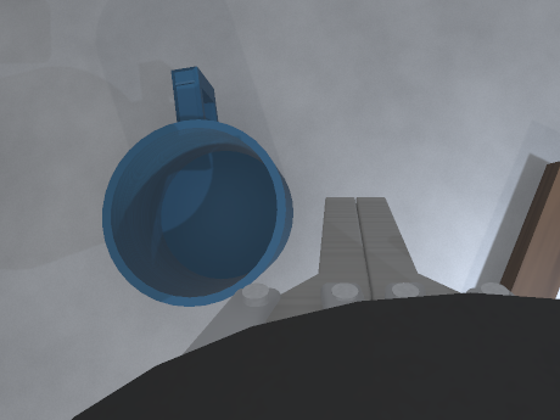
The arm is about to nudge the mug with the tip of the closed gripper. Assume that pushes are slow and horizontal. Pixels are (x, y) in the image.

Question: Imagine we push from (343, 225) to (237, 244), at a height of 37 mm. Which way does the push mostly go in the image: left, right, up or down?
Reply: left

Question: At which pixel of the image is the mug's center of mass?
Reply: (212, 199)

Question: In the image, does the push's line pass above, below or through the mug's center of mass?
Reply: Below it

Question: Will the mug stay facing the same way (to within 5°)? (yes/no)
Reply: no
